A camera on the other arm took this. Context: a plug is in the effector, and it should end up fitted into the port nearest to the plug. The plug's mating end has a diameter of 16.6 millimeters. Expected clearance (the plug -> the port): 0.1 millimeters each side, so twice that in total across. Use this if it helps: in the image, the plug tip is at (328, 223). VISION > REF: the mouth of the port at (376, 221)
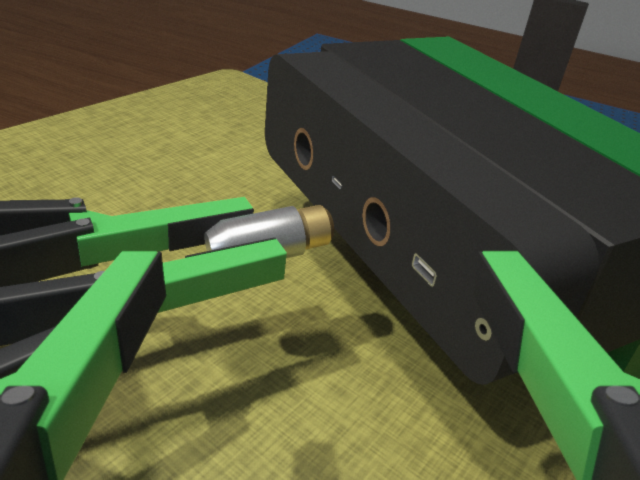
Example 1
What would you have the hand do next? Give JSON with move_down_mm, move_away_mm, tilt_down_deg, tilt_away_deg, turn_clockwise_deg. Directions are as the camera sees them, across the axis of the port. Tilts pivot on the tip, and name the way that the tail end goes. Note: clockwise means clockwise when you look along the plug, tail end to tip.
{"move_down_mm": 3.2, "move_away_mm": -1.3, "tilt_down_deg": -1, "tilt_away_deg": -7, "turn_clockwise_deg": 0}
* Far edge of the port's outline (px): (366, 223)
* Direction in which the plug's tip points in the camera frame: [0.92, -0.21, 0.33]
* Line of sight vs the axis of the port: 58°
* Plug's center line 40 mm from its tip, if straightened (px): (236, 242)
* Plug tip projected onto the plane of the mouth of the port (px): (372, 214)
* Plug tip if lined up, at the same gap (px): (331, 231)
